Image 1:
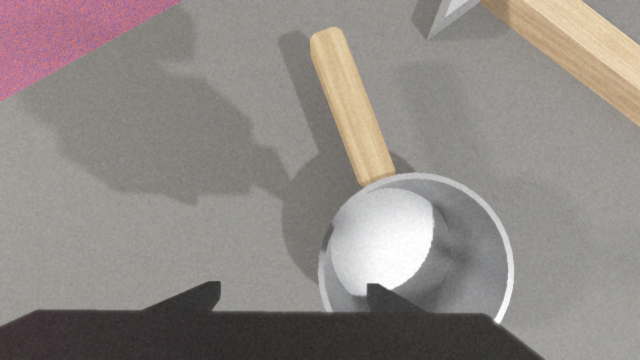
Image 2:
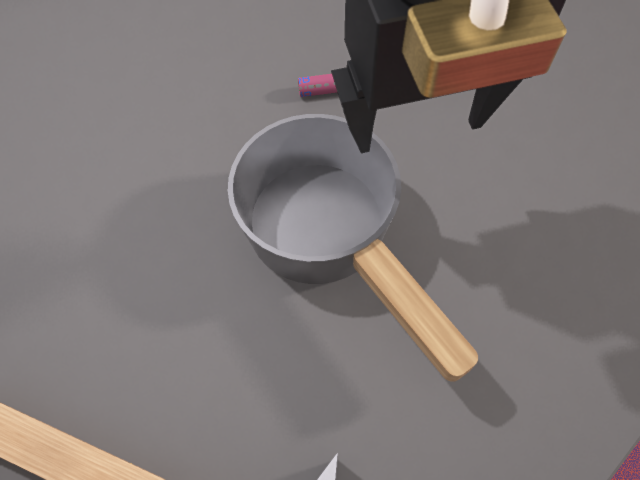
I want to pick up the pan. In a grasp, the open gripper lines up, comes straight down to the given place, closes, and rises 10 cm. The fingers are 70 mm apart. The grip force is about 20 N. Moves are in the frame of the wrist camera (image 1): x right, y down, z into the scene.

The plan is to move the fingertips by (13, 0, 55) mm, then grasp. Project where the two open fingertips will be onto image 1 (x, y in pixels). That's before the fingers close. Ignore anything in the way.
(270, 254) and (370, 255)

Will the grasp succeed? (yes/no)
yes

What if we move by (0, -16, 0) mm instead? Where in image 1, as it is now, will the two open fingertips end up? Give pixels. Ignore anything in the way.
(220, 255) and (366, 257)

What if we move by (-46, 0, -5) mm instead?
(116, 294) and (268, 295)

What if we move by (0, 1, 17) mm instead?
(233, 276) and (360, 278)
